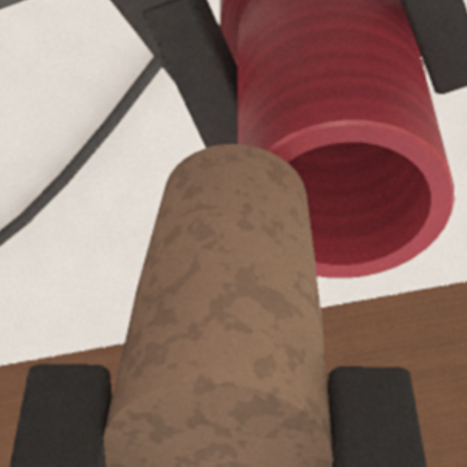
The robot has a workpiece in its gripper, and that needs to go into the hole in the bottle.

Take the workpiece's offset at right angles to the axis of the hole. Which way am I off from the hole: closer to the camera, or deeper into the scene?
Closer to the camera.
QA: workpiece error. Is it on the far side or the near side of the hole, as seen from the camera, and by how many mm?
Near side, 3 mm
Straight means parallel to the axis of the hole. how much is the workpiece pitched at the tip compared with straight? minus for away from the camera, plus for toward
-2°
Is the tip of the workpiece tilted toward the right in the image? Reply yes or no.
yes
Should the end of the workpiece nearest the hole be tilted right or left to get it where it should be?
left
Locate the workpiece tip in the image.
(234, 200)
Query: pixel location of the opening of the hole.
(346, 206)
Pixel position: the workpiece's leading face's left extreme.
(164, 202)
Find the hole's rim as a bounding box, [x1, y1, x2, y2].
[262, 141, 430, 265]
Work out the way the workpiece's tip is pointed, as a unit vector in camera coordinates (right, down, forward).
[0.06, -0.57, 0.82]
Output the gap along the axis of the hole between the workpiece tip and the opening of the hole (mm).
1 mm
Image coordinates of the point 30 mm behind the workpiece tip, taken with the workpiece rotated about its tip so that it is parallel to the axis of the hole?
(234, 419)
